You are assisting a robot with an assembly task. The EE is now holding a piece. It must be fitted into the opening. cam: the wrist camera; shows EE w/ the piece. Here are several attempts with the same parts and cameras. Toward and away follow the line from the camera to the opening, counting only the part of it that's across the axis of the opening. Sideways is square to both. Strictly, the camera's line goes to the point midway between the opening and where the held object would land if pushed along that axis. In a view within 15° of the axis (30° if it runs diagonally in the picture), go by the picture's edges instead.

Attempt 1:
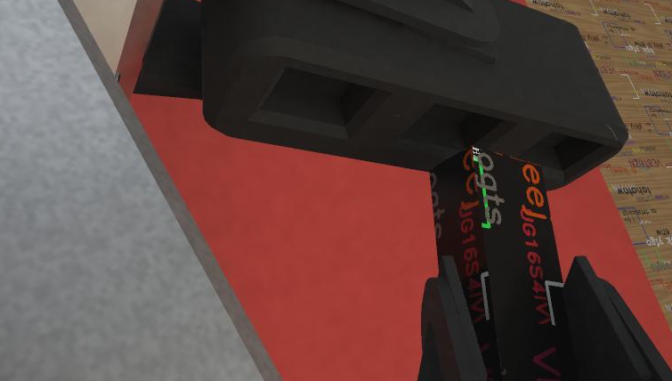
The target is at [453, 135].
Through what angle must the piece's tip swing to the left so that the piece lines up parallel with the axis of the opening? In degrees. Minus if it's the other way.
8
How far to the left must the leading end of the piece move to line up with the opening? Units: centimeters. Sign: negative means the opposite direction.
0.5
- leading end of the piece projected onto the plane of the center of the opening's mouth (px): [470, 121]
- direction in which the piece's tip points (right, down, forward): [0.00, -0.91, 0.42]

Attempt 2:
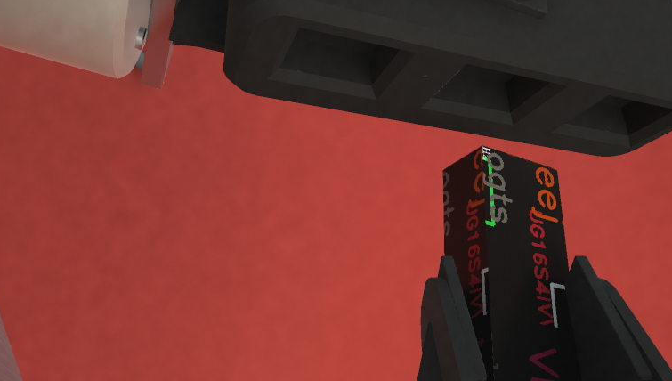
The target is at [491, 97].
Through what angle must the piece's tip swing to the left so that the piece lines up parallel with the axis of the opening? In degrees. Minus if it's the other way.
4
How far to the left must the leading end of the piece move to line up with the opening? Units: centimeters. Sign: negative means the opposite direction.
-0.1
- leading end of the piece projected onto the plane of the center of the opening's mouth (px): [490, 112]
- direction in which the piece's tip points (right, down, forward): [0.09, -0.89, 0.44]

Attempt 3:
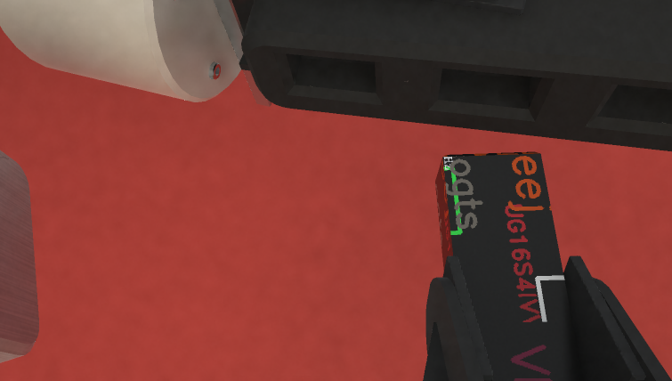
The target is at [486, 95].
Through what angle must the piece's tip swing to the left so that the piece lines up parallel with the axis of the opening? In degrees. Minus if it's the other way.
-12
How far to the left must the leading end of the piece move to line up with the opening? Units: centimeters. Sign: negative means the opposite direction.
0.1
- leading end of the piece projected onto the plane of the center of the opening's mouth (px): [490, 101]
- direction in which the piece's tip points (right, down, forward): [0.00, -0.91, 0.42]

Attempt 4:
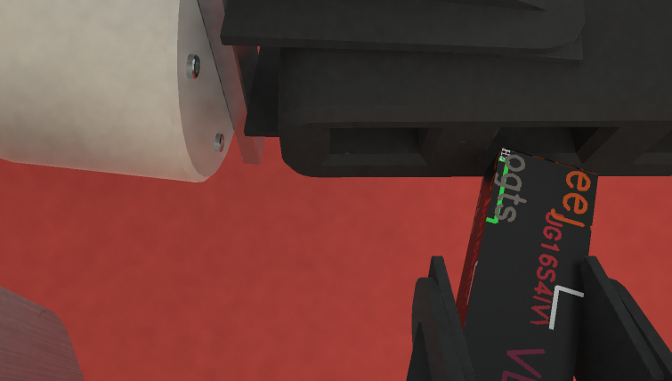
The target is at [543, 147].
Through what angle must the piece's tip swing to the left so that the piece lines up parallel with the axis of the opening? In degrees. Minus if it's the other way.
16
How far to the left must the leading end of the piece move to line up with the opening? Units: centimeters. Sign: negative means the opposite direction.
-0.2
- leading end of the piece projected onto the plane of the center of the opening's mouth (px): [534, 151]
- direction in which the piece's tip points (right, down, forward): [0.31, -0.86, 0.40]

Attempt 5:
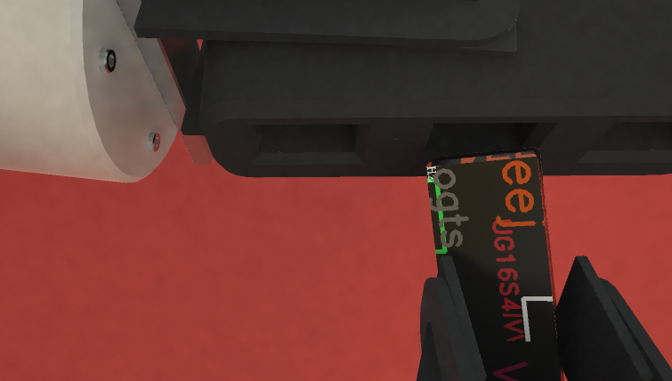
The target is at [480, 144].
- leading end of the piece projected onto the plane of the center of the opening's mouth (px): [480, 131]
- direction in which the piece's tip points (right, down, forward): [-0.13, -0.99, -0.06]

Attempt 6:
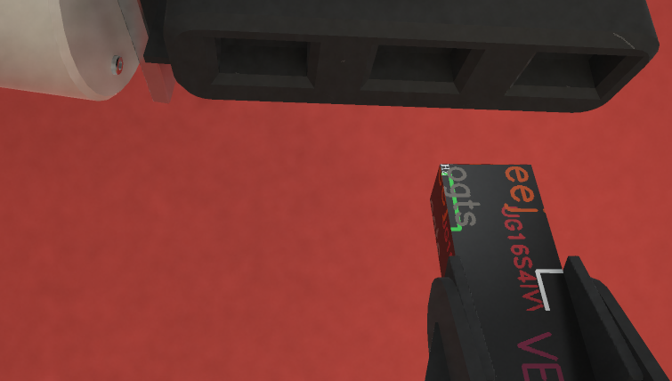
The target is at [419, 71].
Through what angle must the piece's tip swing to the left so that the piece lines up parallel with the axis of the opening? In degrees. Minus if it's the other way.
-3
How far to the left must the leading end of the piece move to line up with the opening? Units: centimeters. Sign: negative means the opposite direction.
1.0
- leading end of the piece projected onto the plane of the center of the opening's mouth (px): [466, 92]
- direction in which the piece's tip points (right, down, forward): [0.01, -0.79, 0.62]

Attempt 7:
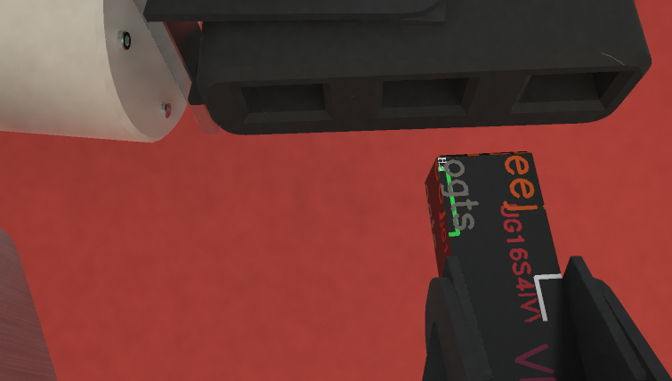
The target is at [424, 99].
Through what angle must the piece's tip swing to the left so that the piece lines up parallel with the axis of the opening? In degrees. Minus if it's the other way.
-3
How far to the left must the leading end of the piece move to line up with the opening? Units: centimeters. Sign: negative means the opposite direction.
1.0
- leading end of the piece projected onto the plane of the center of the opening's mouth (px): [462, 72]
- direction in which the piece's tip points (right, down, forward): [-0.05, -0.91, 0.41]

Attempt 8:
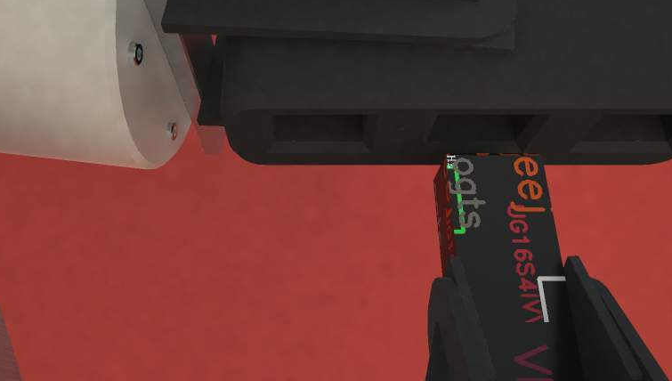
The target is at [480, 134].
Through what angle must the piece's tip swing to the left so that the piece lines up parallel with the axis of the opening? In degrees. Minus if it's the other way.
0
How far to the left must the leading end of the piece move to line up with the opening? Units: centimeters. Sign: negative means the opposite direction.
0.0
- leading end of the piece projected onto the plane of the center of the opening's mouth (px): [480, 134]
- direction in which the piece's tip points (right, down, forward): [0.00, -0.91, 0.42]
